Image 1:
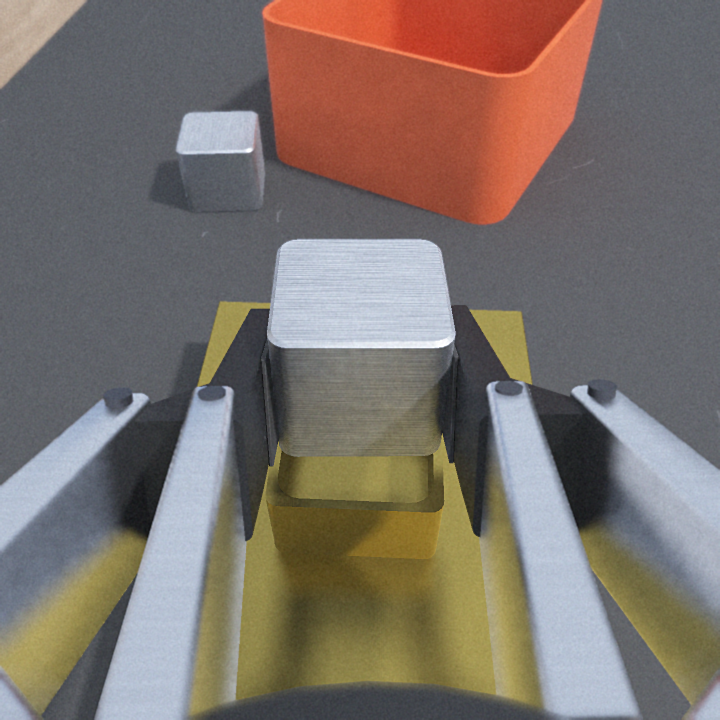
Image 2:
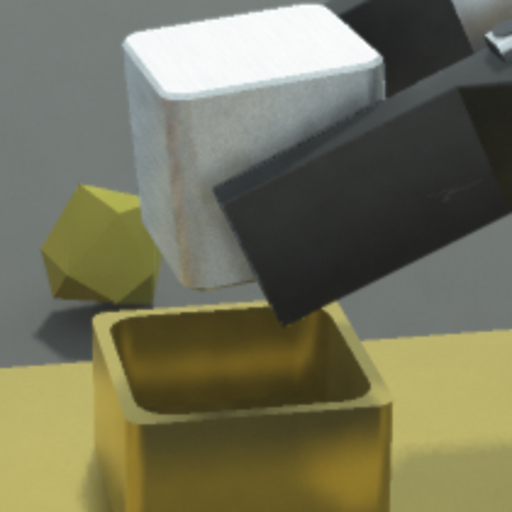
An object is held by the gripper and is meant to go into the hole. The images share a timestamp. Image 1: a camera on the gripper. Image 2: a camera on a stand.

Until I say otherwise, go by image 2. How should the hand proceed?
Swing the object's tail end 5° to the right, pivoting on its leading end. Roll it 4° clockwise, as seen from its tail end. Move the object 5 mm to the left and 1 mm toward the viewer. Then push it straight in.
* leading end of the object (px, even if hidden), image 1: (359, 399)
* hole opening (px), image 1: (358, 435)
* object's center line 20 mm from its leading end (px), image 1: (359, 333)
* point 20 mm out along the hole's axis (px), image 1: (357, 386)
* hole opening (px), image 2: (236, 356)
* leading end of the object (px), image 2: (265, 236)
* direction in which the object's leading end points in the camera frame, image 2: [0.10, 0.93, 0.35]
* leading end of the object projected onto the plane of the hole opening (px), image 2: (264, 353)
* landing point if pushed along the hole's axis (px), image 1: (359, 450)
